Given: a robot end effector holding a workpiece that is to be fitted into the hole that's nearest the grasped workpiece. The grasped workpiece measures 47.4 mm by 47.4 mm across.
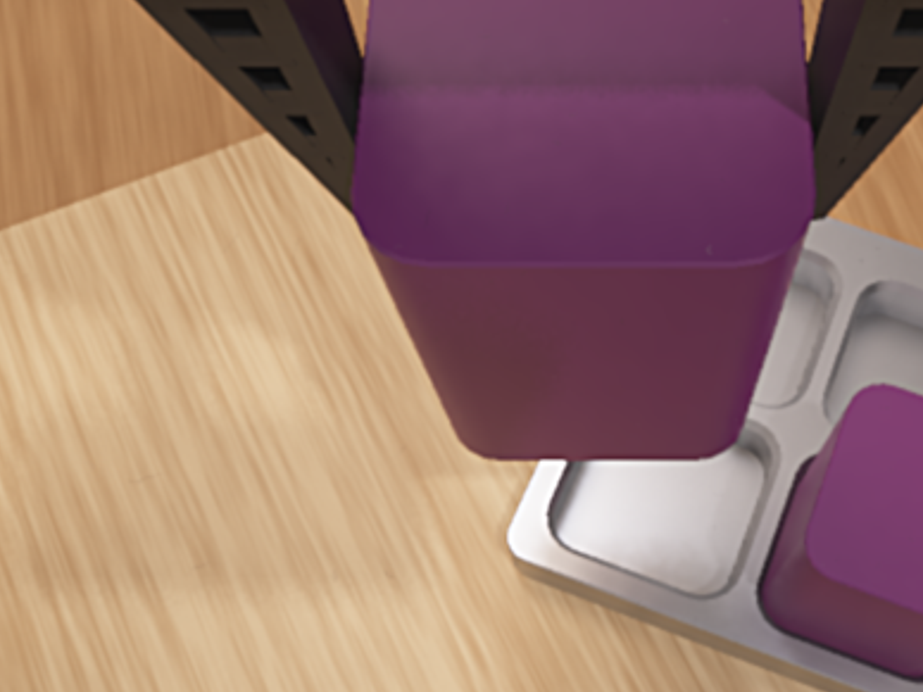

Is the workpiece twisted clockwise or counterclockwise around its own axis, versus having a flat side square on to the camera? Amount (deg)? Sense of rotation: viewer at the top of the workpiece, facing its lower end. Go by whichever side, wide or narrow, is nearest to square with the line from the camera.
3° clockwise
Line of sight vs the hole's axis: 22°

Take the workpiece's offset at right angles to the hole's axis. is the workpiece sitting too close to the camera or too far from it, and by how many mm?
too close to the camera, 8.4 mm

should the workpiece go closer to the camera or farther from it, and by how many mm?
farther from the camera, 8.4 mm
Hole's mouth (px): (665, 484)

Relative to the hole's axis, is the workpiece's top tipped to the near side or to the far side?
Near side

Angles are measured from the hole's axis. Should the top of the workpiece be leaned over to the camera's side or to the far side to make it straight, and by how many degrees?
To the far side, 3 degrees.

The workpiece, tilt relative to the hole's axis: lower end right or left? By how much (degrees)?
2° right
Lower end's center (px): (598, 327)
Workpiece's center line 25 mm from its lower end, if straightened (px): (601, 231)
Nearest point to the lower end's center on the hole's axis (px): (709, 298)

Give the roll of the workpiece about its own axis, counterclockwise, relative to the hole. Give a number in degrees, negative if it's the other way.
21

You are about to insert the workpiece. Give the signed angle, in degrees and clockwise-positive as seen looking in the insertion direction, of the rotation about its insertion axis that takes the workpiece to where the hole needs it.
+21°
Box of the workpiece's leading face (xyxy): [447, 203, 747, 462]
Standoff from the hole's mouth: 8.46 cm
